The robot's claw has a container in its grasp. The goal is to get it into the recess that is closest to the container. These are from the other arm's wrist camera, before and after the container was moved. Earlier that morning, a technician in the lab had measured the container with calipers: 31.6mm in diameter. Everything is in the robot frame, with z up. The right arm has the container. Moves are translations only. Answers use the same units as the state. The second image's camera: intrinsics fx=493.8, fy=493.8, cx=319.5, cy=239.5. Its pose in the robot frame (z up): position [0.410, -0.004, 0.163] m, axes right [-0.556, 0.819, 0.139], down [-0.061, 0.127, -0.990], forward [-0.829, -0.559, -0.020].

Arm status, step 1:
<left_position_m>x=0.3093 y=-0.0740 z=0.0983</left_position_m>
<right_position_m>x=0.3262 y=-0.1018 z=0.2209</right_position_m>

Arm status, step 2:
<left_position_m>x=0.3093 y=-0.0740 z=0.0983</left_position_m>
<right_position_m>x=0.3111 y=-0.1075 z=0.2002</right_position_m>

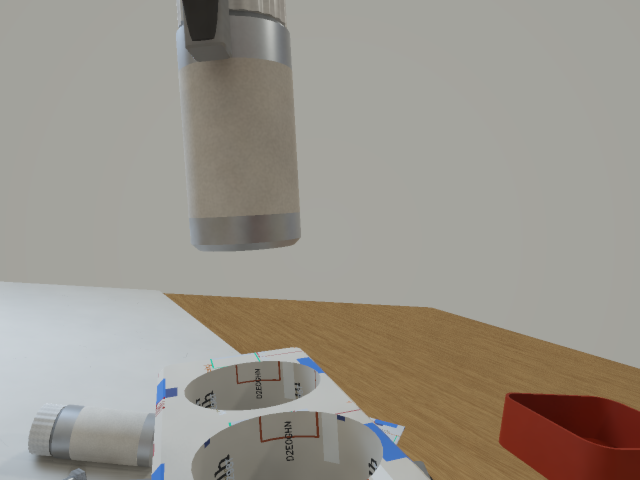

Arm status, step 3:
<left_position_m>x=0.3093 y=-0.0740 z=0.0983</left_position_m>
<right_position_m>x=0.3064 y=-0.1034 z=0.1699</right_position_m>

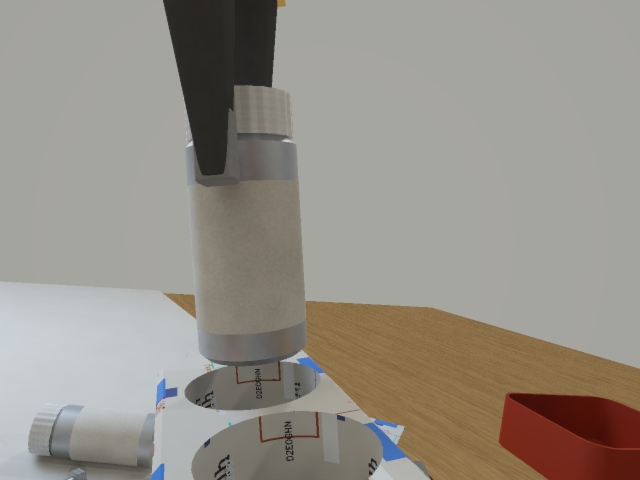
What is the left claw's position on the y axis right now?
-0.0740

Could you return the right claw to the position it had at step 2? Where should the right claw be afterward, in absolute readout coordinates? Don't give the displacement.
x=0.3111 y=-0.1075 z=0.2002

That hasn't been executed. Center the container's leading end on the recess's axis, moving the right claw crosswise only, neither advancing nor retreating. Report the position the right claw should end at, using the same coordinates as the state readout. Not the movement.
x=0.3054 y=-0.1054 z=0.1698

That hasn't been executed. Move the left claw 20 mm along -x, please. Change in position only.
x=-0.0200 y=0.0000 z=0.0000
